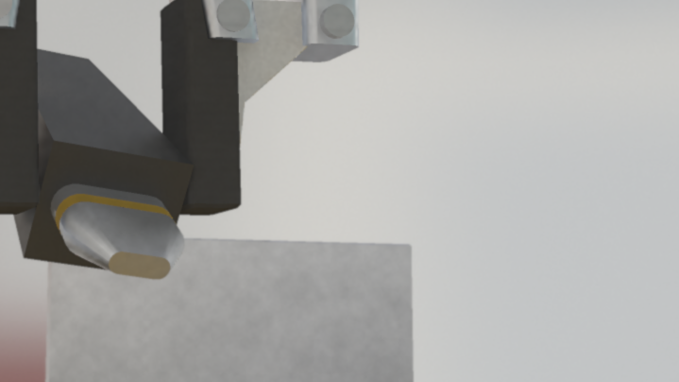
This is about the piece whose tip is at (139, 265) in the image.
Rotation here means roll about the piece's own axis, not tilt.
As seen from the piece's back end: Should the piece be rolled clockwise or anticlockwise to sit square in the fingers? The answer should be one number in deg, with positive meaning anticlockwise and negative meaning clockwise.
-8
